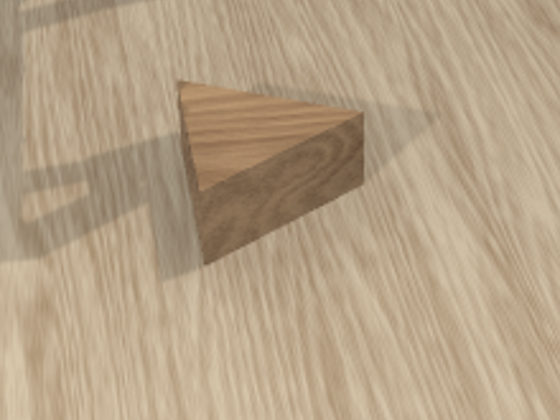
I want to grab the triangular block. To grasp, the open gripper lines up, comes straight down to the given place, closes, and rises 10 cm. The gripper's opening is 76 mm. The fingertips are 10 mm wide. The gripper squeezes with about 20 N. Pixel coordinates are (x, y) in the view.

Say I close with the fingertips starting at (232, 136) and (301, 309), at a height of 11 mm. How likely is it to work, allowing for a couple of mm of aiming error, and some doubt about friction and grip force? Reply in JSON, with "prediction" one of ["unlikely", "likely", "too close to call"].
{"prediction": "unlikely"}
